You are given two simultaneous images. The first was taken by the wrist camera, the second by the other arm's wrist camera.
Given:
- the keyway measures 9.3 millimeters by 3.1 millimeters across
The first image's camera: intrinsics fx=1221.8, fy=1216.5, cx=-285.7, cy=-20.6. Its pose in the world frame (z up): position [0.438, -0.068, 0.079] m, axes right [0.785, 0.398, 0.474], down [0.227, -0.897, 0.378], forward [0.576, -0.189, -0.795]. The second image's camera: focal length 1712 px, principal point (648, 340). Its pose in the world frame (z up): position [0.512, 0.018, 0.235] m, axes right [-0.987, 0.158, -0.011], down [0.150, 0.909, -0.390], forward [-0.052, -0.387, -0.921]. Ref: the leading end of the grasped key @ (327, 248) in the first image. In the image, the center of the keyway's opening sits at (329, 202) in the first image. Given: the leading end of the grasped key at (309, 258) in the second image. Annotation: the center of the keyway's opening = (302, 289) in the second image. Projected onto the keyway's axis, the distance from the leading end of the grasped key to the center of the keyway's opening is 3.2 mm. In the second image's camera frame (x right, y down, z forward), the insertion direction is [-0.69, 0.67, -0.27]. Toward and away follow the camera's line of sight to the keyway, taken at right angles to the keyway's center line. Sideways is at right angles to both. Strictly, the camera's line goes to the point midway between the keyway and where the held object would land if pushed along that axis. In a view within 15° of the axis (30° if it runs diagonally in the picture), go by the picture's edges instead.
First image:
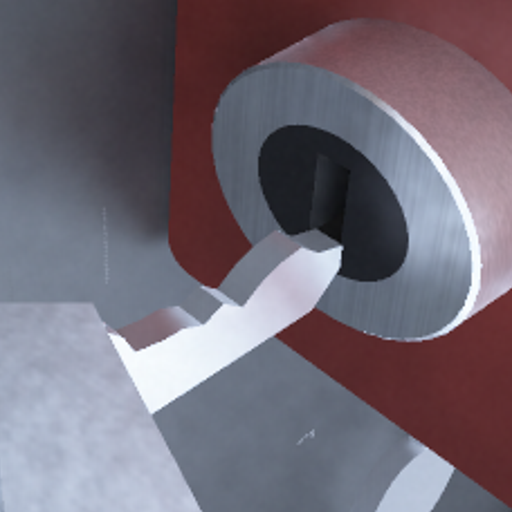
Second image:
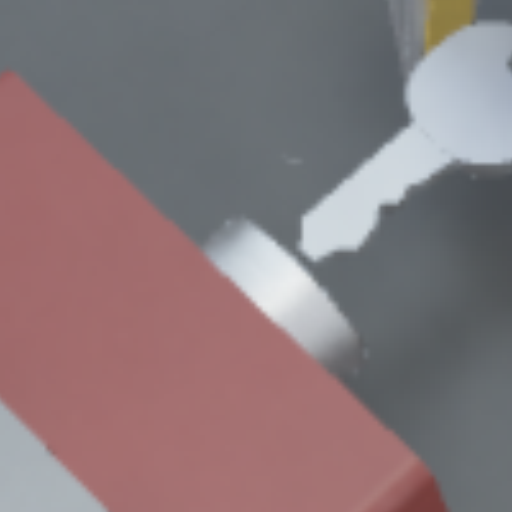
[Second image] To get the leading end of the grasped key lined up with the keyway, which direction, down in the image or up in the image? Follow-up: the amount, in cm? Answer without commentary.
Down, 0.25 cm
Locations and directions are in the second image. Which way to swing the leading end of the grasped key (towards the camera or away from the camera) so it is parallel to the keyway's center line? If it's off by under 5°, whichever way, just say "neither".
neither
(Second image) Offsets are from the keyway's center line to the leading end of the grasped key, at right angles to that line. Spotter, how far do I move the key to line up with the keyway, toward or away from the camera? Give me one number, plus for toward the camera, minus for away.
-1.6 mm
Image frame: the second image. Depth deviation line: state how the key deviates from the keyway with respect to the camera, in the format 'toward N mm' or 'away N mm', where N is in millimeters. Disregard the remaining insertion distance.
toward 1.6 mm
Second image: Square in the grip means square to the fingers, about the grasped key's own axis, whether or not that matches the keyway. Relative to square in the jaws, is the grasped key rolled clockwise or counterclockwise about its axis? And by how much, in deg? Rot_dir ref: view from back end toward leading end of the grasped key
Counterclockwise, 18.3°
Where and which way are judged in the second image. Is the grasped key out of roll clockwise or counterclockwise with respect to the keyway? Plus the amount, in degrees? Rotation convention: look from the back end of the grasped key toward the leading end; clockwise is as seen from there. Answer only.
0.0°
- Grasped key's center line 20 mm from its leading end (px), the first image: (151, 359)
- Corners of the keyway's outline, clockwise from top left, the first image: (318, 152), (350, 170), (339, 252), (308, 233)
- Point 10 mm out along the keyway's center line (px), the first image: (245, 253)
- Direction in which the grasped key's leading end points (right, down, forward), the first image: [0.87, -0.36, 0.34]
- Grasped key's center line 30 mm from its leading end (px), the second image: (471, 115)
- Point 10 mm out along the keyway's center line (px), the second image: (358, 240)
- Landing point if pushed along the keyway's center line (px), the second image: (291, 273)
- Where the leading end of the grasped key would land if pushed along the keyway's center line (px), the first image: (353, 232)
